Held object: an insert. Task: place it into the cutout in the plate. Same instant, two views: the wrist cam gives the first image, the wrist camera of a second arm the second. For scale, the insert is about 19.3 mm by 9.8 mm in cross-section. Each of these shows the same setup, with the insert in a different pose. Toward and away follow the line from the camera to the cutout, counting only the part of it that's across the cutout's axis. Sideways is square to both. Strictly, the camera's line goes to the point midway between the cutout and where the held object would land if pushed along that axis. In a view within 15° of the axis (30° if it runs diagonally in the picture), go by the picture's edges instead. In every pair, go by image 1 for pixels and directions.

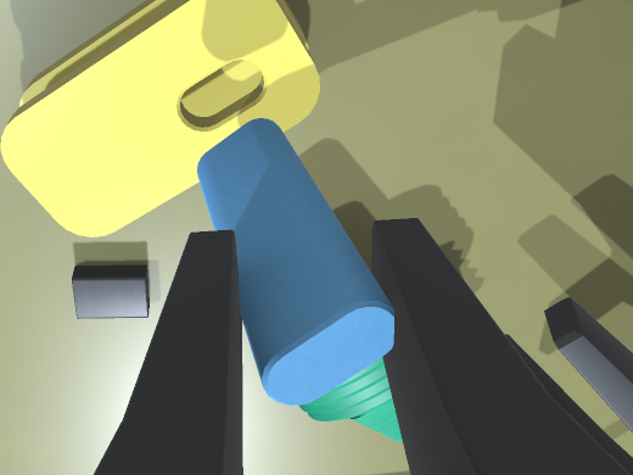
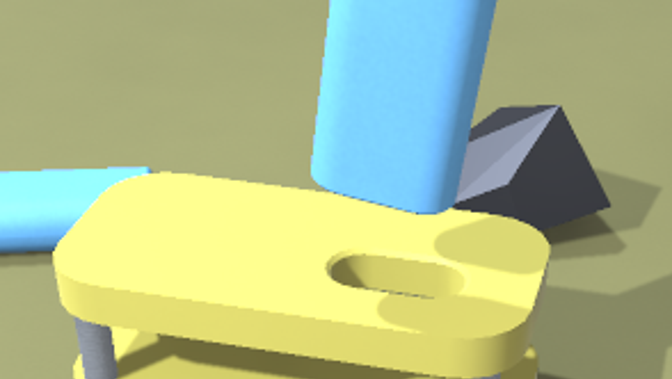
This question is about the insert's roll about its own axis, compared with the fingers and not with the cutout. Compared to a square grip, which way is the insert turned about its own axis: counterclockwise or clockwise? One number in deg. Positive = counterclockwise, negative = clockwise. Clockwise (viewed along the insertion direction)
30
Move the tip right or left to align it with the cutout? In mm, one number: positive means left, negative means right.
2.8
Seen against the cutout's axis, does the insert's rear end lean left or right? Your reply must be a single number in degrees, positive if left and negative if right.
-8
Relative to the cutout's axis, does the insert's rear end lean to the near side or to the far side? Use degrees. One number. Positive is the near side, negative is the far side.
3
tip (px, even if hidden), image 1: (239, 154)
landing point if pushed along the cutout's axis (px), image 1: (236, 121)

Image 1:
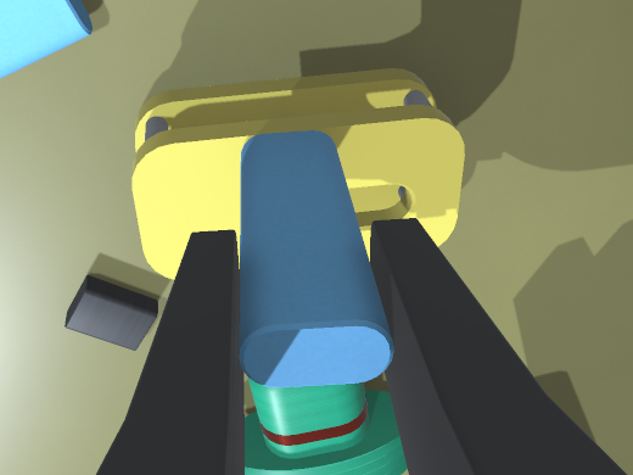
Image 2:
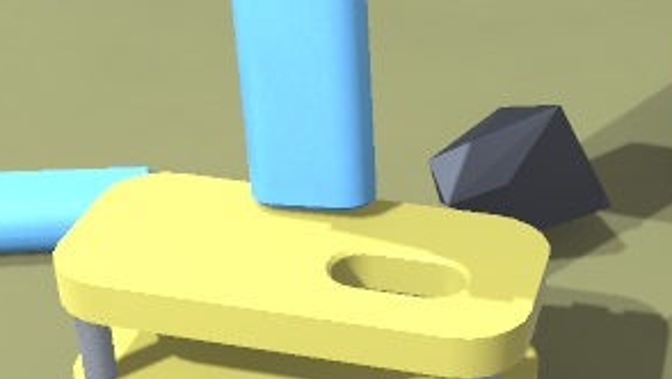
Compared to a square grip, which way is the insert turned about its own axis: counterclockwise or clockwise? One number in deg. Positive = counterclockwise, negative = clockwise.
0
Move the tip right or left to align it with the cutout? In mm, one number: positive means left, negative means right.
-11.7
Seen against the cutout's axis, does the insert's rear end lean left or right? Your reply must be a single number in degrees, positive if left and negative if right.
2
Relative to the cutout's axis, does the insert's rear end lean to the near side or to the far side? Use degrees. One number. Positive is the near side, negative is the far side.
8
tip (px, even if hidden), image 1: (288, 154)
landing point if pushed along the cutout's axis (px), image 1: (287, 151)
